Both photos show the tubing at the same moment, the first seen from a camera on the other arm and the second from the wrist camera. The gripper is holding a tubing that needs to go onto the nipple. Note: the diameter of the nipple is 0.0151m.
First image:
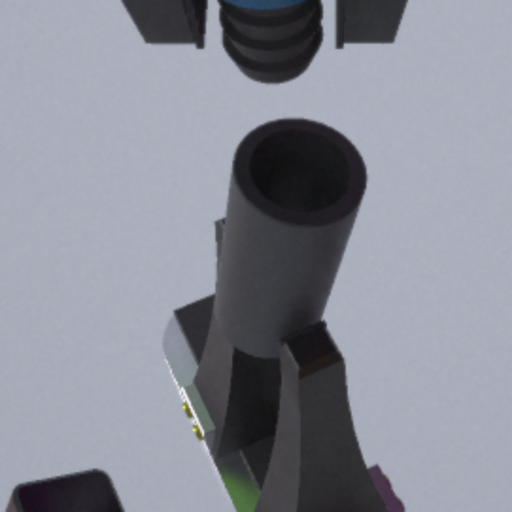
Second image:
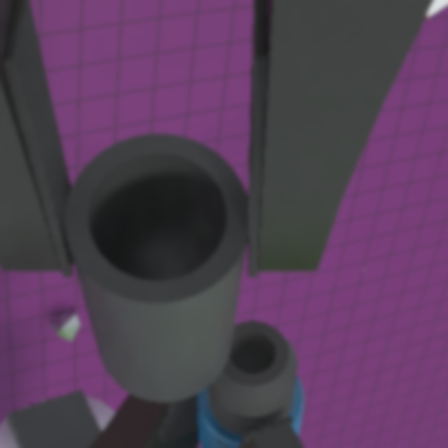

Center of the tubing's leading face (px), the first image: (300, 169)
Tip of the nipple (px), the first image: (273, 54)
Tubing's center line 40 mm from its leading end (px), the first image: (271, 294)
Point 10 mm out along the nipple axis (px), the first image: (276, 96)
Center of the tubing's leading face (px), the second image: (164, 336)
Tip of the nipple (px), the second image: (252, 352)
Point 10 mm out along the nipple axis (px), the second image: (254, 325)
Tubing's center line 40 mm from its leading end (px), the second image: (158, 237)
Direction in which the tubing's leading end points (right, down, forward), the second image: [-0.04, 0.32, 0.95]
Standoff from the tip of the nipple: 11.1 mm
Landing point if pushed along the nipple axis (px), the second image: (168, 366)
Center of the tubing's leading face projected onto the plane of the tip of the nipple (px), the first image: (298, 124)
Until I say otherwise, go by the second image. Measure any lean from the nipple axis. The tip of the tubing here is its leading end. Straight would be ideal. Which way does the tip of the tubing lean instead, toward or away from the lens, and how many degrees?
Away from the lens, 9°
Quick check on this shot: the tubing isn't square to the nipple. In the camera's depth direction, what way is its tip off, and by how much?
Away from the camera, 9°
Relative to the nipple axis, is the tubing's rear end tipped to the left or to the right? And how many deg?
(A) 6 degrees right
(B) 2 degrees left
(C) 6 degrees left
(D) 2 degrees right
D
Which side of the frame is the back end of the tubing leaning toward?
Right
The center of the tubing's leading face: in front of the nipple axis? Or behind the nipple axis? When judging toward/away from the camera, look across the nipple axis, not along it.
In front
